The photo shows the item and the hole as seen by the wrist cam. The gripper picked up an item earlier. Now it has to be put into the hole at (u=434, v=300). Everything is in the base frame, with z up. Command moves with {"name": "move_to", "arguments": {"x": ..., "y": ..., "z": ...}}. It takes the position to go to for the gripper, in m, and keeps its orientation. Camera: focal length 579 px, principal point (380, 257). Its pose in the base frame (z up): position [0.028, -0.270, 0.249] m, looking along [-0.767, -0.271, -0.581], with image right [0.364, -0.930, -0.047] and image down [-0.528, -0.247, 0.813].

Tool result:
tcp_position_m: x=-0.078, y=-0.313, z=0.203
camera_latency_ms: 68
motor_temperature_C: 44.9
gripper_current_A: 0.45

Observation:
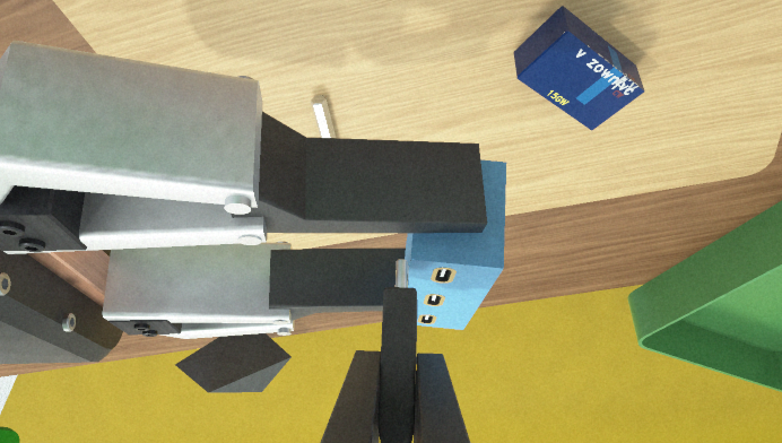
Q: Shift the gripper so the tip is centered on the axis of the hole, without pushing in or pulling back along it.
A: {"name": "move_to", "arguments": {"x": -0.098, "y": -0.330, "z": 0.197}}

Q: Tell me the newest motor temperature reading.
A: 44.9 C

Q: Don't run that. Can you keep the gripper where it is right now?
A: {"name": "move_to", "arguments": {"x": -0.078, "y": -0.313, "z": 0.203}}
